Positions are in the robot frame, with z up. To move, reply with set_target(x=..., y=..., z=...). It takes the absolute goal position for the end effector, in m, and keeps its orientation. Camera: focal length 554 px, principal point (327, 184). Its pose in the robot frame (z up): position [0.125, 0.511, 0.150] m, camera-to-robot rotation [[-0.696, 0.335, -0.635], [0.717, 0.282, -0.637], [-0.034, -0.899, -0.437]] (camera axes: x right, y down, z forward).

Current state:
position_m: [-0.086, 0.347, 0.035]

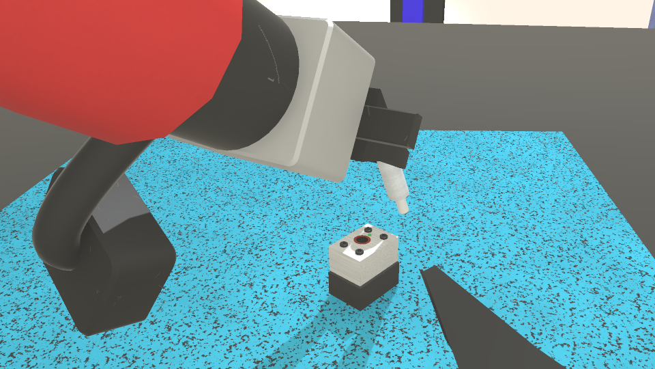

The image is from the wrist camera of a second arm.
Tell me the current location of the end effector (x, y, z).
[-0.086, 0.347, 0.035]

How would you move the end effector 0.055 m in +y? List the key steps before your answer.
Now at [-0.086, 0.347, 0.035]
Move by [0.000, 0.055, 0.000]
x: -0.086 + 0.000 = -0.086
y: 0.347 + 0.055 = 0.402
z: 0.035 + 0.000 = 0.035
=> set_target(x=-0.086, y=0.402, z=0.035)
